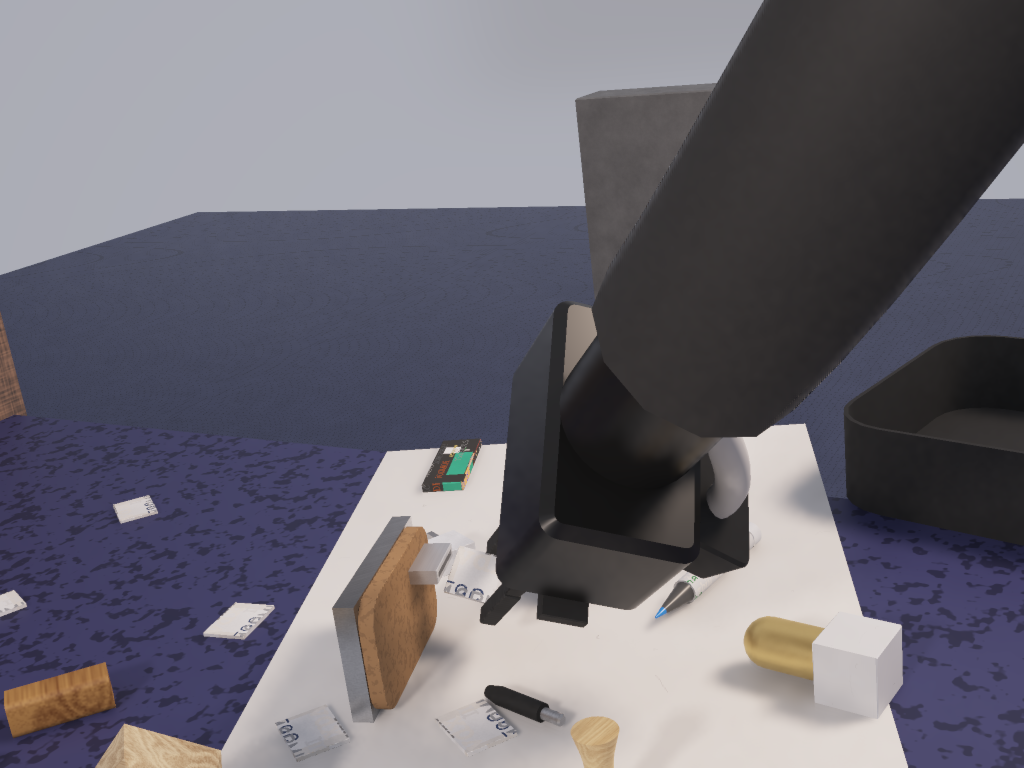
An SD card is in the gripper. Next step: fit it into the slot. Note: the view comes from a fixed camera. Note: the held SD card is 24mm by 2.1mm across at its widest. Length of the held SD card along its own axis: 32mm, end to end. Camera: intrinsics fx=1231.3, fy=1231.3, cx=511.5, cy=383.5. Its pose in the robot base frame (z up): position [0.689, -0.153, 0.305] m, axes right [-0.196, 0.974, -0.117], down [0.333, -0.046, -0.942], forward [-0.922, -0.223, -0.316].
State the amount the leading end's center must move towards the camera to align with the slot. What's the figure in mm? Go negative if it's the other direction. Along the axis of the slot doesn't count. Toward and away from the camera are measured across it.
1
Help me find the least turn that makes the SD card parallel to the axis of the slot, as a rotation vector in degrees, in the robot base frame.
[15, 0, 5]
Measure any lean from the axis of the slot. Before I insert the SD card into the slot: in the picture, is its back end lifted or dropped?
Dropped
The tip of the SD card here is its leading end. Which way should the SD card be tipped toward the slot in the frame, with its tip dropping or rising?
dropping
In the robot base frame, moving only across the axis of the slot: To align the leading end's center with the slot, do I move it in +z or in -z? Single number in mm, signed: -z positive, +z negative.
-3
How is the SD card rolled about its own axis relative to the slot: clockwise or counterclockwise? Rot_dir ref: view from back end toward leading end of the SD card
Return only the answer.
counterclockwise
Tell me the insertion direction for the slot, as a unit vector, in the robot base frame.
[0.00, -1.00, 0.00]
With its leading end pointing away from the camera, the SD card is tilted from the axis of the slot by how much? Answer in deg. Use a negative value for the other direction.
-3
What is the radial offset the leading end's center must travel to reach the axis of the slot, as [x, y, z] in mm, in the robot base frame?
[-0.1, 0.0, 3.0]
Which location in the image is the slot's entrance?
(445, 563)
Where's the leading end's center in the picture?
(451, 568)
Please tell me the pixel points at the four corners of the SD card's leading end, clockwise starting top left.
(459, 545), (459, 547), (443, 592), (443, 591)
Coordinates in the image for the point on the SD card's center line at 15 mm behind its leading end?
(481, 576)
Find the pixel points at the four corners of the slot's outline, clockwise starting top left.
(450, 548), (451, 553), (438, 578), (438, 572)
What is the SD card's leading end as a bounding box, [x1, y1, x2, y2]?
[443, 545, 459, 592]
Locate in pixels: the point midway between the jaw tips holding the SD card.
(491, 582)
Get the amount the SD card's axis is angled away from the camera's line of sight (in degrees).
78
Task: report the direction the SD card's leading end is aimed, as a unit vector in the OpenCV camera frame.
[-0.95, -0.23, 0.20]
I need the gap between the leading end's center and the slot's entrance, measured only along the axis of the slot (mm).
3
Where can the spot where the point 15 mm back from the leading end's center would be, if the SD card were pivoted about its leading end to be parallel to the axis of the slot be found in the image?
(482, 568)
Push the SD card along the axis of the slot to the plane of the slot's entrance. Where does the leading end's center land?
(445, 568)
